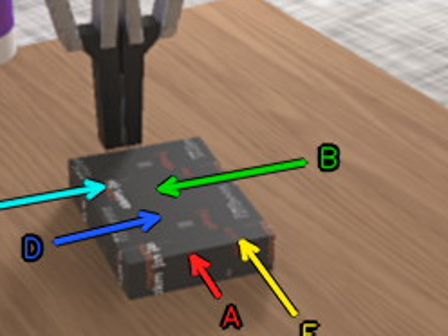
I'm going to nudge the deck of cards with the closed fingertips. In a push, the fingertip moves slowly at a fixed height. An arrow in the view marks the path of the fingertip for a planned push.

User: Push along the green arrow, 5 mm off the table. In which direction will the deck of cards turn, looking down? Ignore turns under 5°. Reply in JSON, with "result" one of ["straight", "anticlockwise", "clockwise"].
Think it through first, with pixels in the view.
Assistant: The push goes from (303, 162) to (160, 188).
In the view, it goes mostly left.
The center of mass is at (166, 212). Projected to the push's height, it's at (166, 219).
The push's line passes above the center of mass.
Pushing left, above the center of mass, turns it counterclockwise.
Answer: {"result": "anticlockwise"}
